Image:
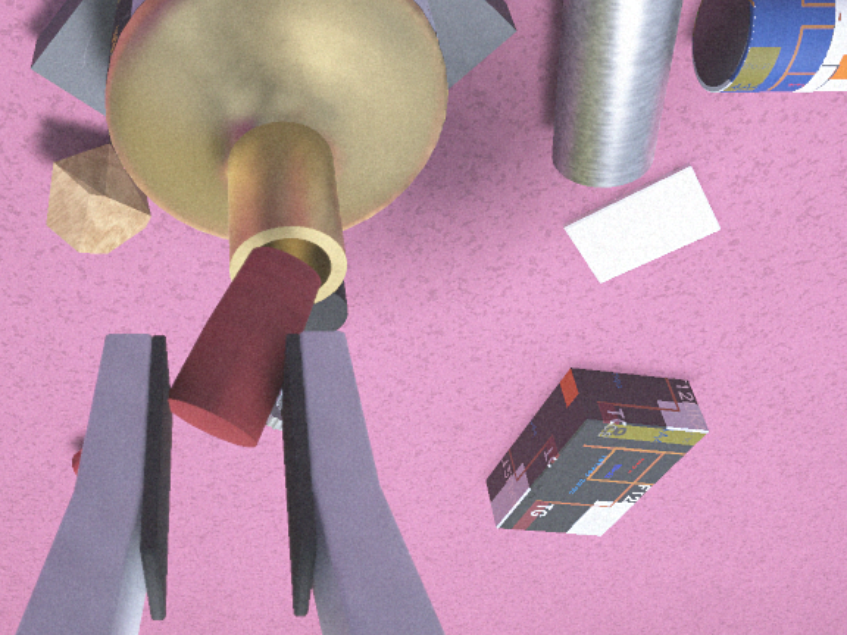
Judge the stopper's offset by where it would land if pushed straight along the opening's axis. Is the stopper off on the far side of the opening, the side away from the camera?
No

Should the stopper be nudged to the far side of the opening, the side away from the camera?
Yes

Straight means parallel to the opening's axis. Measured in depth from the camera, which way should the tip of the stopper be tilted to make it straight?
Away from the camera

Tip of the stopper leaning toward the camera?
Yes

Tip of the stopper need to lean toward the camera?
No

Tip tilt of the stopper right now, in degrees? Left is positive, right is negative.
-28°

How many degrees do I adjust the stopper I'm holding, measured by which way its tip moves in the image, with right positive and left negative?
-28°
